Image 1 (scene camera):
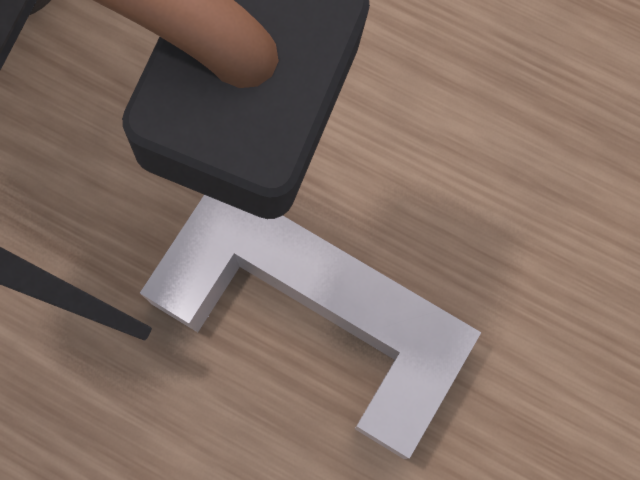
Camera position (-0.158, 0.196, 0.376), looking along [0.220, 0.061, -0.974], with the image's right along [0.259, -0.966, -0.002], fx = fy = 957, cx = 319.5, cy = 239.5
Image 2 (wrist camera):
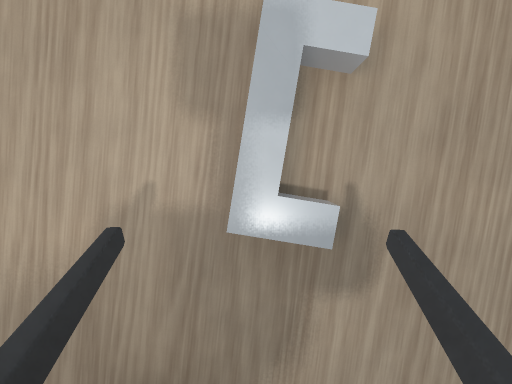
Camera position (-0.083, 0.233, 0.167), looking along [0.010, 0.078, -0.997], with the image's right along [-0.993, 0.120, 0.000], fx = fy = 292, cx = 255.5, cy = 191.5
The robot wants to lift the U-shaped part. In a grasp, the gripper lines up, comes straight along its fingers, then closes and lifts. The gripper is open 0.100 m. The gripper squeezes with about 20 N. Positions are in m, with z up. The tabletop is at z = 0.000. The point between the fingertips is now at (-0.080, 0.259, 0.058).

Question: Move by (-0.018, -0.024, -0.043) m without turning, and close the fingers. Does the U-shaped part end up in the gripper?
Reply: Yes
